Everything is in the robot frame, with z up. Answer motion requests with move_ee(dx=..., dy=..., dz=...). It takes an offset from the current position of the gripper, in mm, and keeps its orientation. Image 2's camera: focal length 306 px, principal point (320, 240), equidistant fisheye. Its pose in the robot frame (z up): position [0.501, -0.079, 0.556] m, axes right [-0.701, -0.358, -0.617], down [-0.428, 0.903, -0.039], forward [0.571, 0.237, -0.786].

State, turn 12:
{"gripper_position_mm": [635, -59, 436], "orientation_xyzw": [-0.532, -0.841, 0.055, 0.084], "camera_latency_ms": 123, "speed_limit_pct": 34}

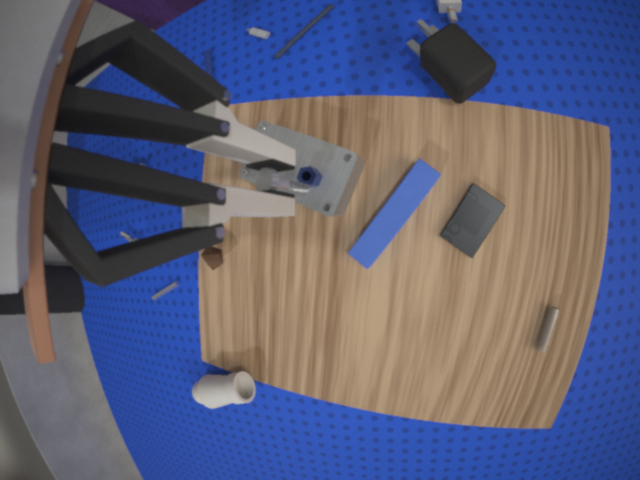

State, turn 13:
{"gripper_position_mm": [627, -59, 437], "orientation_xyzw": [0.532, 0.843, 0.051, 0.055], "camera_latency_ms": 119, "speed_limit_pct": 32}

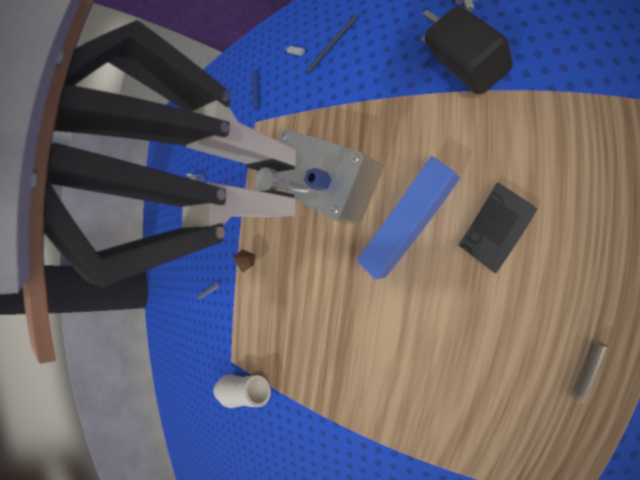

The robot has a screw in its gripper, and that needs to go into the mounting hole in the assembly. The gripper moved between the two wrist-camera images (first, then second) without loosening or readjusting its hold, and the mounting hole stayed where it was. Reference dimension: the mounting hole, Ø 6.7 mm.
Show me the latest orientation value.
[0.532, 0.843, 0.051, 0.055]

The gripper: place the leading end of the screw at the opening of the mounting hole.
move_ee(dx=7, dy=-7, dz=-9)
